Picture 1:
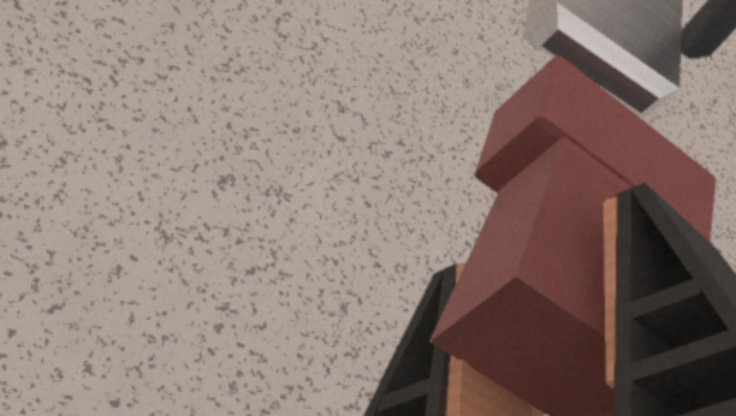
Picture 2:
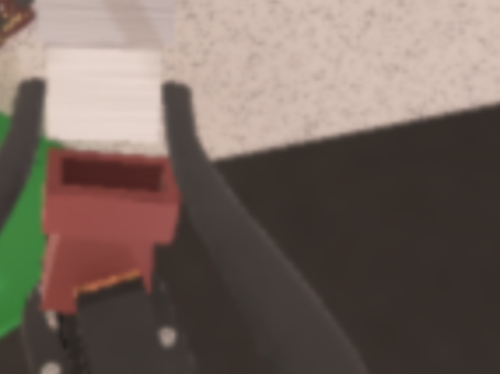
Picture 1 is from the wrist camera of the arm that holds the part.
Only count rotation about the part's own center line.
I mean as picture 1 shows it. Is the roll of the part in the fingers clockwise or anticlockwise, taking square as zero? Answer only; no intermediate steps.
Anticlockwise
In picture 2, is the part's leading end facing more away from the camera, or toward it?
Toward
